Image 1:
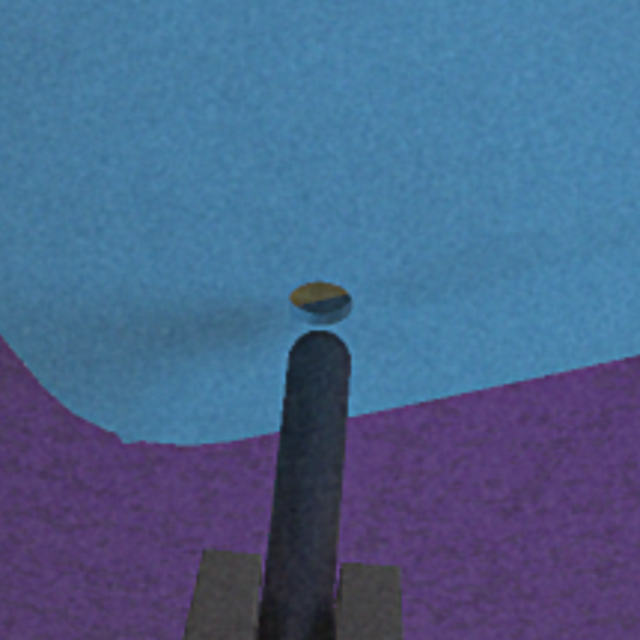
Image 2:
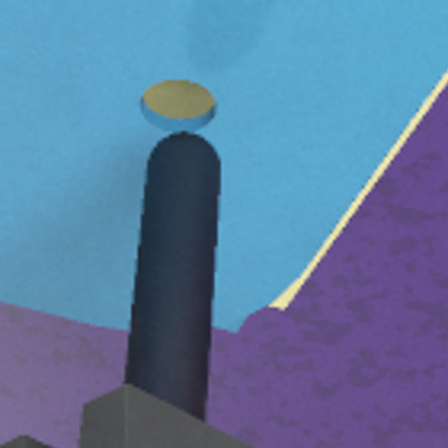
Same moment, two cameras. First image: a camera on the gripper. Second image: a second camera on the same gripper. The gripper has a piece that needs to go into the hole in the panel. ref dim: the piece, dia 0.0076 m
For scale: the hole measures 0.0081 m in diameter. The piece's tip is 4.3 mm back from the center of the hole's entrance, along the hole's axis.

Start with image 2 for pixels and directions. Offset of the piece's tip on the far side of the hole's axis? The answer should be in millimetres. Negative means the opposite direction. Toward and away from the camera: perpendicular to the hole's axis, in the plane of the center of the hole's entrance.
0.5
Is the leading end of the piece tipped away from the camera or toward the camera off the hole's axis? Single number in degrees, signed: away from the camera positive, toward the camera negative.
-4
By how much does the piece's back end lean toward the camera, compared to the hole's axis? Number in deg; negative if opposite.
-4
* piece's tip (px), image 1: (321,337)
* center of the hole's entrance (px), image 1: (320,304)
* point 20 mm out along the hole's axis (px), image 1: (317,436)
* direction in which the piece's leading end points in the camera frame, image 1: [0.08, -0.76, 0.65]
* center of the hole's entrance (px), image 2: (178,106)
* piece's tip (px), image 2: (186,140)
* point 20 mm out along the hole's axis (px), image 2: (166,257)
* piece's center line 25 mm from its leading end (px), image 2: (168,353)
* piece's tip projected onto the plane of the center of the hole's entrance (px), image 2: (188,110)
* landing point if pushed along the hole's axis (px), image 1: (322,310)
